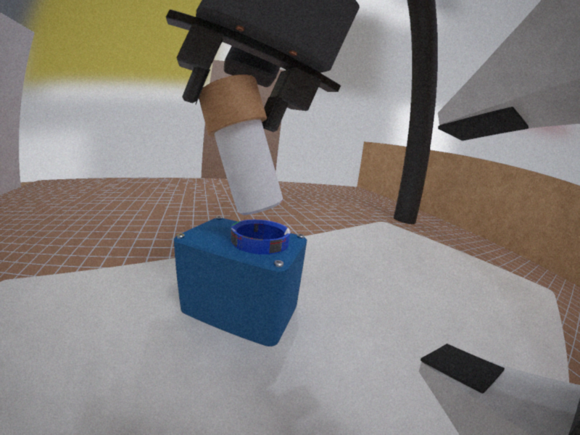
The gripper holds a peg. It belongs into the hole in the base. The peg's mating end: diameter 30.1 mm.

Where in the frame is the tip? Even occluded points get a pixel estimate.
[261, 207]

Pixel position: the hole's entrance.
[260, 228]

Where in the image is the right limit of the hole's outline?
[284, 230]

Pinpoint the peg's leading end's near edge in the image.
[260, 212]

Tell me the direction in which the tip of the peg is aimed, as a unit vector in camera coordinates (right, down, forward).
[0.26, 0.93, 0.25]

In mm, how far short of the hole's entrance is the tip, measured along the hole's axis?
14 mm

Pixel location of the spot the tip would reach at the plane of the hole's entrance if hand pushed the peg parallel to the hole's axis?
[259, 228]

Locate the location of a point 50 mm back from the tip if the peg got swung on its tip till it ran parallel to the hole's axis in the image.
[269, 128]

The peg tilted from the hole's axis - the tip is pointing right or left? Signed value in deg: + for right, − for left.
22

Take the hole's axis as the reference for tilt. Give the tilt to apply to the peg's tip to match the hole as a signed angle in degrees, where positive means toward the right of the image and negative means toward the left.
-22°
